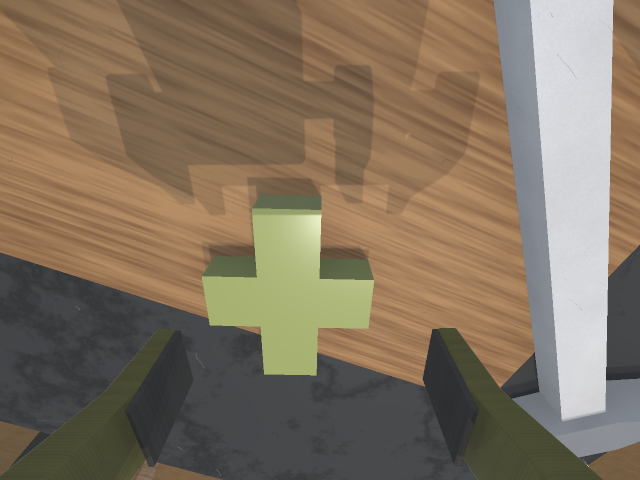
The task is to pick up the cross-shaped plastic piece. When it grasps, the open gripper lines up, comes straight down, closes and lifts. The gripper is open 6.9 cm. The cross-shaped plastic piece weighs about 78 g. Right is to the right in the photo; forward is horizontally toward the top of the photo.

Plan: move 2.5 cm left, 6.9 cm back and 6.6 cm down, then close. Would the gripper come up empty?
No
